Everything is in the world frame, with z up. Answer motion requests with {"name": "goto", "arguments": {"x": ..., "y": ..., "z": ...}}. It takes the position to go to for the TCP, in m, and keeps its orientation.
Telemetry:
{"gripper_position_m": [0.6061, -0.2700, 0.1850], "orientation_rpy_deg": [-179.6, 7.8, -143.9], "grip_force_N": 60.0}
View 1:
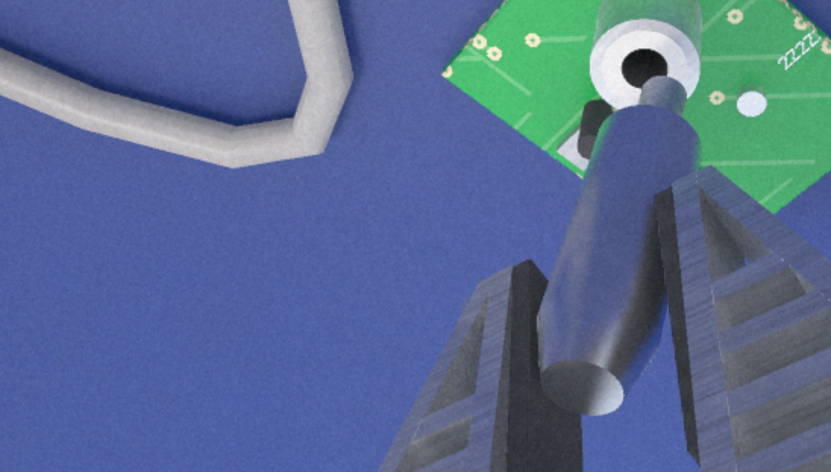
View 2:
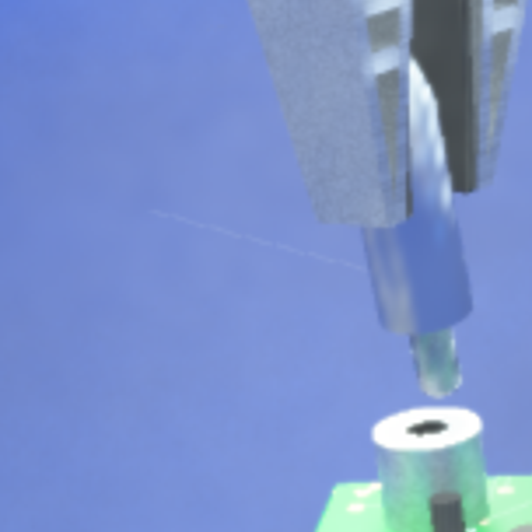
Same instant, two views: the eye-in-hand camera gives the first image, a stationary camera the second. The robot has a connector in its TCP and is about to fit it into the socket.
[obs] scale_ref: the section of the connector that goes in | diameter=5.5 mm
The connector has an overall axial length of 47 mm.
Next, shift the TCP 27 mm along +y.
{"name": "goto", "arguments": {"x": 0.6061, "y": -0.2430, "z": 0.1850}}
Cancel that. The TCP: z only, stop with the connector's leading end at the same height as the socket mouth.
{"name": "goto", "arguments": {"x": 0.6061, "y": -0.2700, "z": 0.1805}}
